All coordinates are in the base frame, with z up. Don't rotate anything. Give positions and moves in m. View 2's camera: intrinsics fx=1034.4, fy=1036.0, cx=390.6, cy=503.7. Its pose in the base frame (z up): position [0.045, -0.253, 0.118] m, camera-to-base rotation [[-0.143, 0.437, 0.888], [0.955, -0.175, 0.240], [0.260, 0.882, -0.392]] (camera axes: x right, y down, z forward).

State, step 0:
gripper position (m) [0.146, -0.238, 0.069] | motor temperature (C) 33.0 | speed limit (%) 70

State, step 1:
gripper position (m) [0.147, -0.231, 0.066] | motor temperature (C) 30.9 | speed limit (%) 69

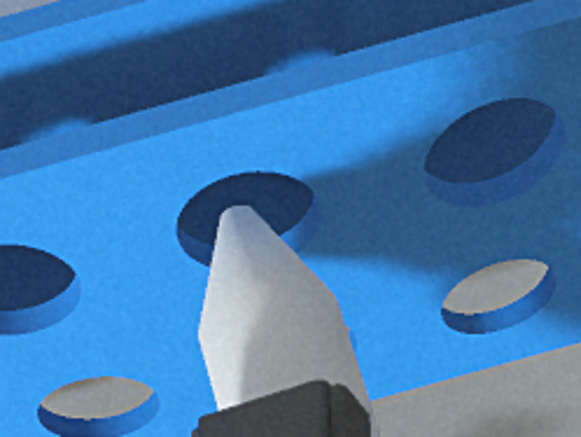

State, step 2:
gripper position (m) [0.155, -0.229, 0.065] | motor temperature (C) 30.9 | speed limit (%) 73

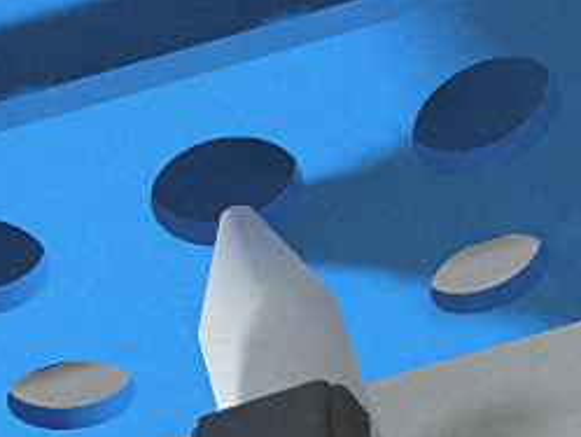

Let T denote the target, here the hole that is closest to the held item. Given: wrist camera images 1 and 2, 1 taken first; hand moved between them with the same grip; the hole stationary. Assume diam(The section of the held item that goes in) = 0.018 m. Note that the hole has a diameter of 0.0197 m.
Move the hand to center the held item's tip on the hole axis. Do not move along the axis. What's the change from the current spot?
[-0.004, -0.001, 0.000]
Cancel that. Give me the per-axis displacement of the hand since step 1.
[0.008, 0.002, -0.001]
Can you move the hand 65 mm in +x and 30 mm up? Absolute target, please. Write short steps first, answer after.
Now at [0.155, -0.229, 0.065]
Move by [0.065, 0.000, 0.030]
x: 0.155 + 0.065 = 0.220
y: -0.229 + 0.000 = -0.229
z: 0.065 + 0.030 = 0.095
Answer: [0.220, -0.229, 0.095]
